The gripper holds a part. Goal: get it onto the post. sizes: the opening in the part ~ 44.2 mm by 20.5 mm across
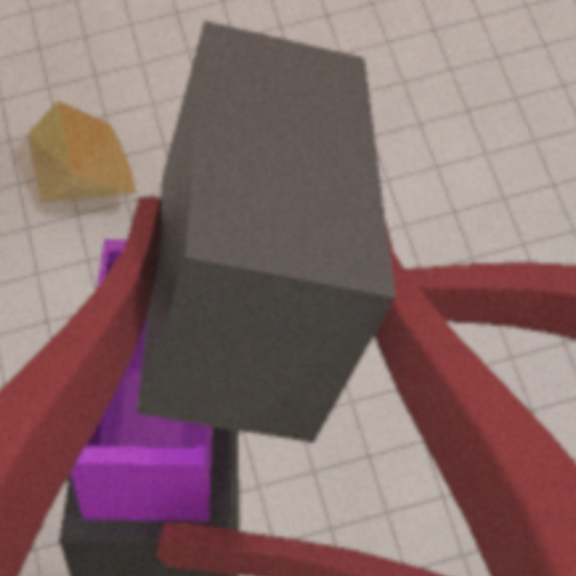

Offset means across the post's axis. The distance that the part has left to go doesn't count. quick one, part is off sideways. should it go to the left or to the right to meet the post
to the left
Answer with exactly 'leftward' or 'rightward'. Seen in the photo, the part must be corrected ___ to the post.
leftward
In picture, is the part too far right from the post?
Yes
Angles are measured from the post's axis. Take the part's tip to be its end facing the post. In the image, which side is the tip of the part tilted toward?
Left
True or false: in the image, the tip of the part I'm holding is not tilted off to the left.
False
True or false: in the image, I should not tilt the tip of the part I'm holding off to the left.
True
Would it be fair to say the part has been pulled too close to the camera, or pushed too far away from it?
pushed
